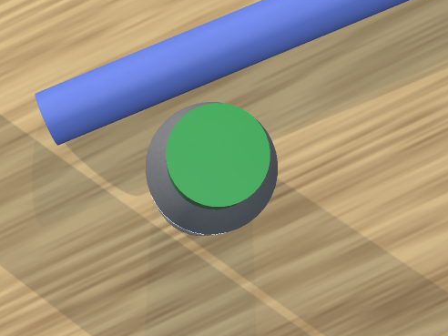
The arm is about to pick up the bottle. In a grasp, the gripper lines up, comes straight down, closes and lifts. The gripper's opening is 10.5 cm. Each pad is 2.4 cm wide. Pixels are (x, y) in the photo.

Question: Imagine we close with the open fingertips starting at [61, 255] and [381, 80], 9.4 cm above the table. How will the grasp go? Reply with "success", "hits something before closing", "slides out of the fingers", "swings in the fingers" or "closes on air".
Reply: success
